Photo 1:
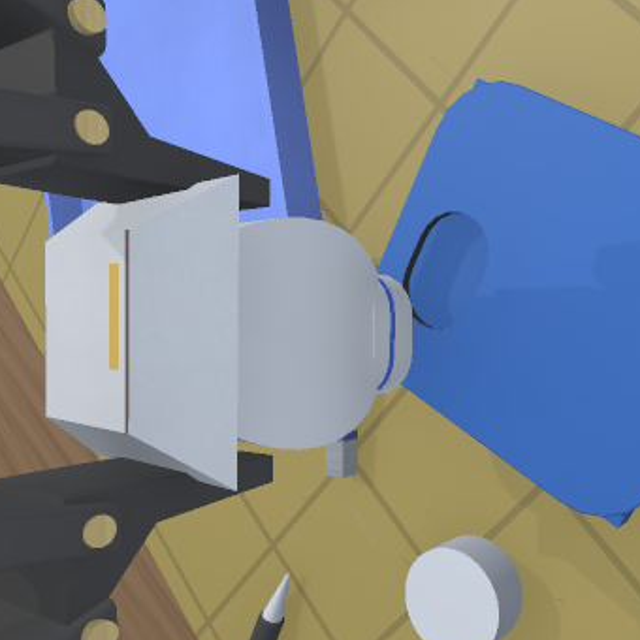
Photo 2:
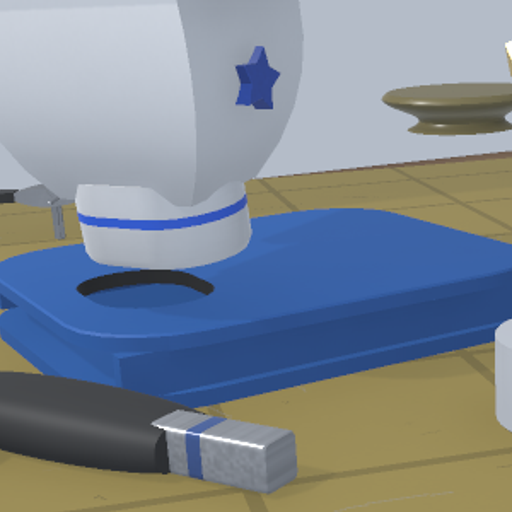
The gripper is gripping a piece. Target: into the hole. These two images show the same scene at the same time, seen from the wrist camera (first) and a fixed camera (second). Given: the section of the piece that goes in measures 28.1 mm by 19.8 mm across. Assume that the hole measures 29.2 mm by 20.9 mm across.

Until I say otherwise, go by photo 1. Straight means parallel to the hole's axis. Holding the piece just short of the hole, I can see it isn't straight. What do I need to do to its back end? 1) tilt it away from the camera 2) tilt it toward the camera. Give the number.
2

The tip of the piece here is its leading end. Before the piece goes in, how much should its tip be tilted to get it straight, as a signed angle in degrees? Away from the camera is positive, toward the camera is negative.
+6°

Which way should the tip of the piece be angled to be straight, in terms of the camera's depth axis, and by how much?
Away from the camera, 6°

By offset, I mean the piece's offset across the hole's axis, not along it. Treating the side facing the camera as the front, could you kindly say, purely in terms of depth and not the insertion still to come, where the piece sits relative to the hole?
Behind it

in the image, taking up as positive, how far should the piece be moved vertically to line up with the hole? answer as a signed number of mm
+16 mm

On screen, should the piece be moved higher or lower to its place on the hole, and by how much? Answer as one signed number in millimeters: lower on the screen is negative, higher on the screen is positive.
+16 mm

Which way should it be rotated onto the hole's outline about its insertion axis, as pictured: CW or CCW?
CW
